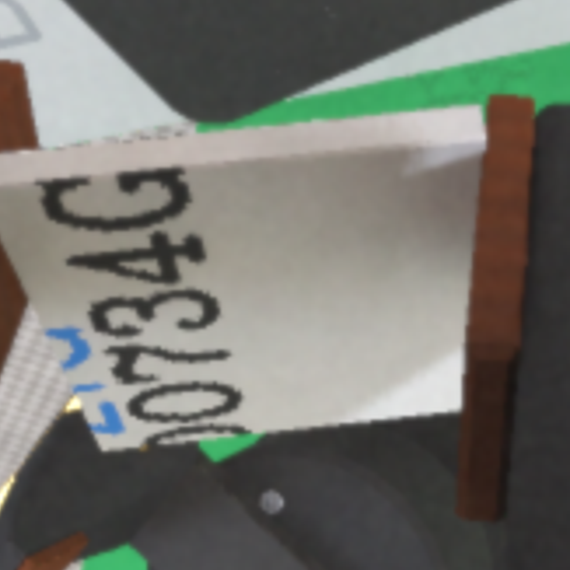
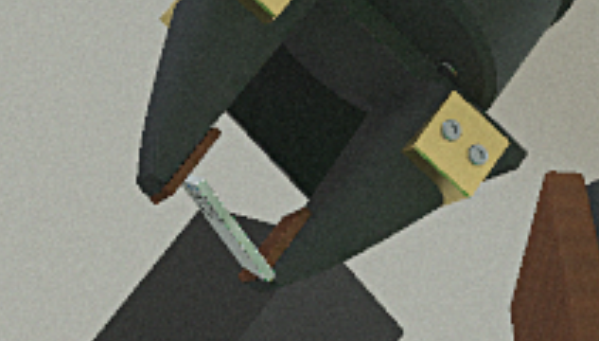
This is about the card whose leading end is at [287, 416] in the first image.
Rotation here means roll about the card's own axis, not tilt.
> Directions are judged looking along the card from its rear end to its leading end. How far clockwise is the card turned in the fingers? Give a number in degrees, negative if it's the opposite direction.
-12

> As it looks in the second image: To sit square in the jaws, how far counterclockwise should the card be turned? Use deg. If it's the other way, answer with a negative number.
12
